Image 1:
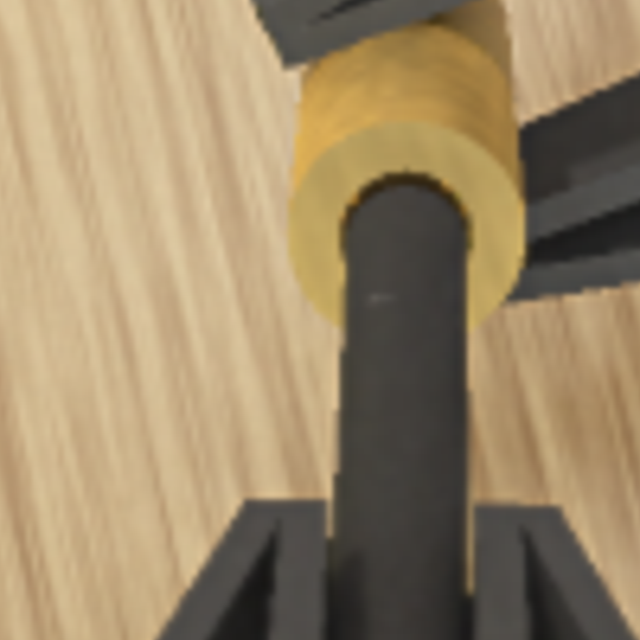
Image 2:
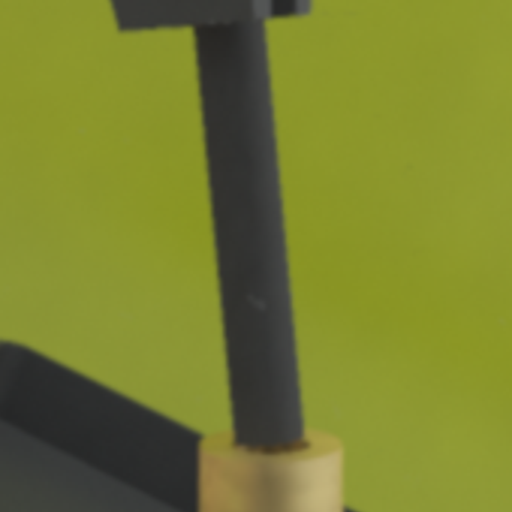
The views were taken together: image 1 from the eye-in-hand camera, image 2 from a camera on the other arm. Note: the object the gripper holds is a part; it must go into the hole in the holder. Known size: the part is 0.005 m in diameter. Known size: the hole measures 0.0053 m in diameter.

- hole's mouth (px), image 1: (405, 235)
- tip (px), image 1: (406, 241)
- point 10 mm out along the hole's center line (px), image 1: (404, 322)
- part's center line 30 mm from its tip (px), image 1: (399, 623)
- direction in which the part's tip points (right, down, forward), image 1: [0.00, -0.30, 0.95]
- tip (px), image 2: (269, 438)
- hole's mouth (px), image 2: (271, 443)
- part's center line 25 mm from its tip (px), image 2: (234, 78)
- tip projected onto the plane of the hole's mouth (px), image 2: (269, 443)
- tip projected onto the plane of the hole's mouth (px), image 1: (406, 238)

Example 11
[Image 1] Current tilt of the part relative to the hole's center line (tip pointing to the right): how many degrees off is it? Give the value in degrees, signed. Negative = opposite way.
0

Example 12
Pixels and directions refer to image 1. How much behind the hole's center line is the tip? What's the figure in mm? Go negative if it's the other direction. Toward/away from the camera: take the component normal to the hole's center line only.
0.1

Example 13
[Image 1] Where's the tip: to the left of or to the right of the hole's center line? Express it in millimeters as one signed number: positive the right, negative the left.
0.0

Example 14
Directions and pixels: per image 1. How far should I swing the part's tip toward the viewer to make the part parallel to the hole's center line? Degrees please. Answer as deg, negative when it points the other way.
-6

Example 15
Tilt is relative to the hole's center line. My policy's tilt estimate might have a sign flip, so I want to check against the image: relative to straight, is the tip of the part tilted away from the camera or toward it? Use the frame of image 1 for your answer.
The tip is tilted toward the camera.

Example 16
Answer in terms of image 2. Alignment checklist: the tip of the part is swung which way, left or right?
right

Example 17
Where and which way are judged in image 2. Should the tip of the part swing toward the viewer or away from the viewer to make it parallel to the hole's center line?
away
